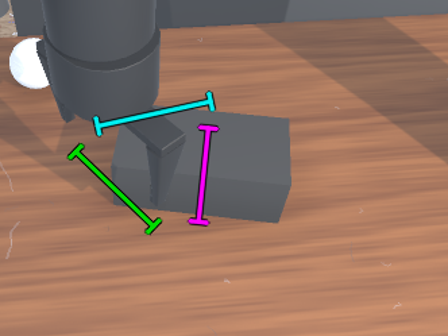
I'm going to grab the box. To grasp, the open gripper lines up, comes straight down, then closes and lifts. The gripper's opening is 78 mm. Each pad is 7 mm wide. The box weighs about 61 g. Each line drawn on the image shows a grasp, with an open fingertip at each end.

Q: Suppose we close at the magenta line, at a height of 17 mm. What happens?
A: It's held firmly, and lifts cleanly.
